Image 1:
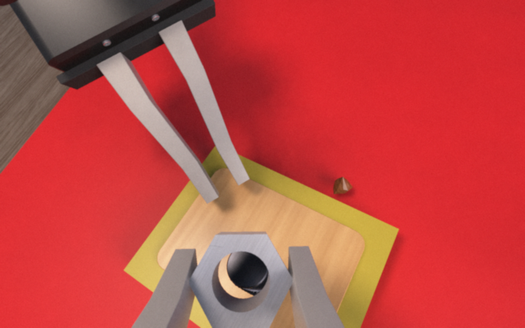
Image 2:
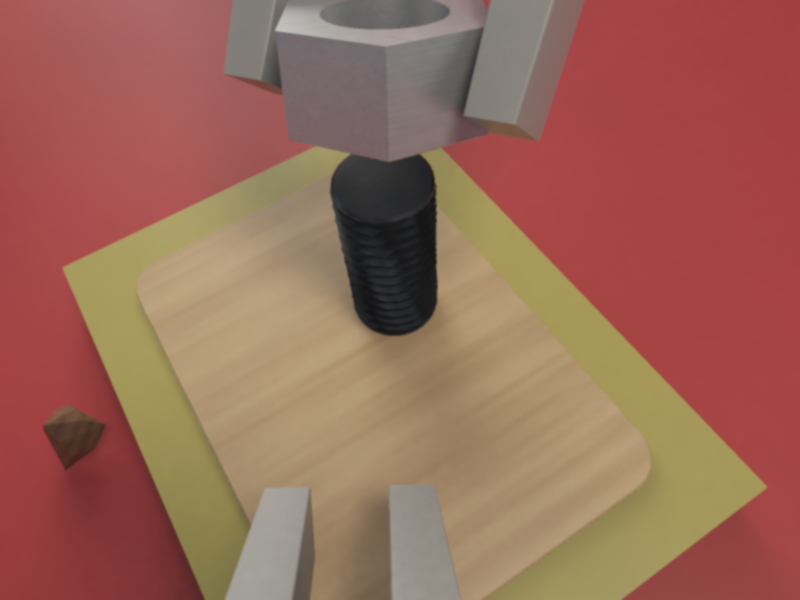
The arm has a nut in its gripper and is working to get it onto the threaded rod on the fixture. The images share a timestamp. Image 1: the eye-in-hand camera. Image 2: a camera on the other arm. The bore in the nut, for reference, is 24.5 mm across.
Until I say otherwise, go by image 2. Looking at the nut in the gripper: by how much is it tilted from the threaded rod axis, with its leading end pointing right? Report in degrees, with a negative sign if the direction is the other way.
-4
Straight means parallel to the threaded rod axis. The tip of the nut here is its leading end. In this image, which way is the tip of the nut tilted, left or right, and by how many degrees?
Left, 4 degrees
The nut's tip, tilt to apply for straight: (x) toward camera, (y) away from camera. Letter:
y
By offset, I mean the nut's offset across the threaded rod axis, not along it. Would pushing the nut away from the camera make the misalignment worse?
Yes
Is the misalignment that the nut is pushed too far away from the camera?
Yes
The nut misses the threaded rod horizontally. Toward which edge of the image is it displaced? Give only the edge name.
right
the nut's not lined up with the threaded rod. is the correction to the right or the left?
to the left
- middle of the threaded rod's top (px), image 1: (247,265)
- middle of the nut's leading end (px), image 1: (243,271)
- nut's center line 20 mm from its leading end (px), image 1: (241,281)
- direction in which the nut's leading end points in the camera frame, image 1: [-0.01, 0.16, 0.99]
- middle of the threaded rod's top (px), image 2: (382,179)
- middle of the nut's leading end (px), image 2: (387,116)
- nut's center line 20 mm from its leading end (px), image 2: (384,14)
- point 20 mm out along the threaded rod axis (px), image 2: (374,108)
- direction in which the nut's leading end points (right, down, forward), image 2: [0.02, 0.80, 0.59]
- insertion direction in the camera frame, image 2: [0.06, 0.54, 0.84]
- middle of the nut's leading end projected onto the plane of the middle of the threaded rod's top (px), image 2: (391,162)
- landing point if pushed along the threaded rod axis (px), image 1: (247,275)
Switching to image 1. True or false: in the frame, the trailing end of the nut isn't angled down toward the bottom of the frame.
False
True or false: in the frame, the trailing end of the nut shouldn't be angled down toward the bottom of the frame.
True
